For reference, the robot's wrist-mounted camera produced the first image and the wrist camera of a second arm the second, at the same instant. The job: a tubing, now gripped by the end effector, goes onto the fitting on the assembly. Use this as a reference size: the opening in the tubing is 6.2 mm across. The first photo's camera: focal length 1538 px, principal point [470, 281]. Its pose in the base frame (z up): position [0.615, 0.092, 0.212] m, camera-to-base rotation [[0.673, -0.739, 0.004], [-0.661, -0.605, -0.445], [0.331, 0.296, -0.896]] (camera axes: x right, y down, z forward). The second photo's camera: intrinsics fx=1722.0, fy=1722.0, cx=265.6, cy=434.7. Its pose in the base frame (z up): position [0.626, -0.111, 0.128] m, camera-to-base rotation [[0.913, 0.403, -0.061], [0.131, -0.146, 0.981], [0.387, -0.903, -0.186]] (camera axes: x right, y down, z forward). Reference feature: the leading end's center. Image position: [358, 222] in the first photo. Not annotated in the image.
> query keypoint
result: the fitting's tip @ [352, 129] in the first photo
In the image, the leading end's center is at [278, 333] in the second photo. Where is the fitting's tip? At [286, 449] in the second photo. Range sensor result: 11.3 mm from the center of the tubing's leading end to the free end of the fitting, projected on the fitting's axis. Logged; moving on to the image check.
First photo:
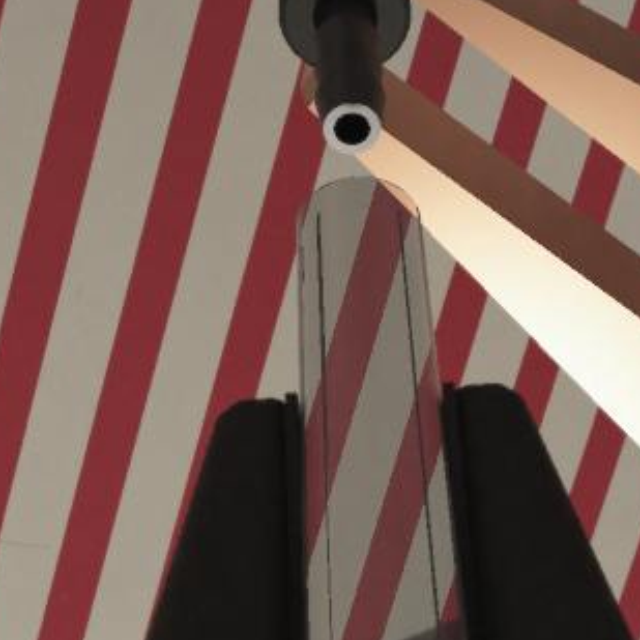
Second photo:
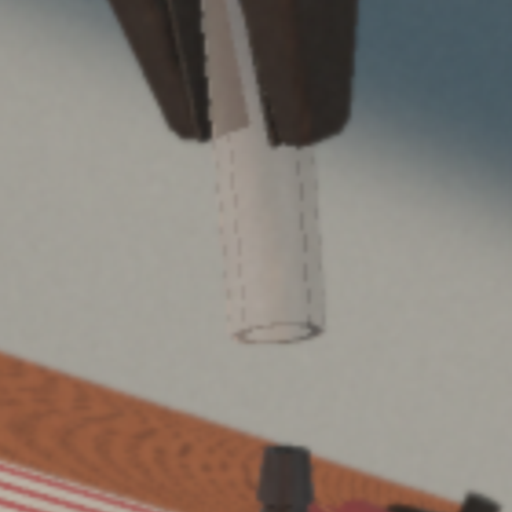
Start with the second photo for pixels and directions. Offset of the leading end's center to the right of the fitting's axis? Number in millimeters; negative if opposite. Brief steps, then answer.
Leading end at [278, 333], fitting at [286, 449]
Gap along the axis ≈ 11.3 mm
Pushed straight on, it lands at [274, 451]
Its miss has a component of 12.0 px to the left
Scale that way ≈ 10.45 px/mm
Offset = 12.0 / 10.45 = 1.1 mm
So: -1.1
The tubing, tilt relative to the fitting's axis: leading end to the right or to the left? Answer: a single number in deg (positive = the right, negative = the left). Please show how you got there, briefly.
Leading end at [278, 333]
20 mm back along its center line: [261, 119]
If it were straight, that would be at [284, 117]
The difference has a component of 22.4 px to the left
At about 10.94 px/mm, that's 22.4 / 10.94 = 2.0 mm
Its rear end leans asin(2.0 / 20) = 6° that way, so its leading end points to the right
So: 6
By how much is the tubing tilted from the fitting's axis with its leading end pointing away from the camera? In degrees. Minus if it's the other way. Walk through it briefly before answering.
If it were straight, the tubing would be seen about 83° from end-on
It's seen about 77° from end-on
Its rear end leans 83 - 77 = 6° nearer to the camera, so its leading end points further from the camera
So: 6
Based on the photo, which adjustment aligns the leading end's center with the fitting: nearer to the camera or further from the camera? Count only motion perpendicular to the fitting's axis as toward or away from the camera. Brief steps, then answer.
The second photo: leading end at [278, 333], fitting at [286, 449]
The first photo: leading end at [358, 222], fitting at [352, 129]
Let g be the gap along the axis, d the offset away from the second photo's camera, and s the offset to the right in the second photo
s ≈ -1.1 mm
In the second photo it looks 10.9 mm out along the axis: 0.98 g + 0.2 d = 10.9
In the first photo it looks 0.1 mm across the axis (right is positive): -0.74 d + 0.67 s = 0.1
Solving: g = 11.4 mm, d = -1.1 mm
So: Further
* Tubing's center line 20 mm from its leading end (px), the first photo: [371, 424]
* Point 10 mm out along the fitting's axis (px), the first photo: [356, 194]
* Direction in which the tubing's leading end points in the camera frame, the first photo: [-0.09, -0.67, 0.73]
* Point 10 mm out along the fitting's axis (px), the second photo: [289, 346]
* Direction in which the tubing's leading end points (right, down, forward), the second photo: [0.08, 0.96, 0.28]
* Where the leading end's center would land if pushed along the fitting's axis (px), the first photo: [354, 146]
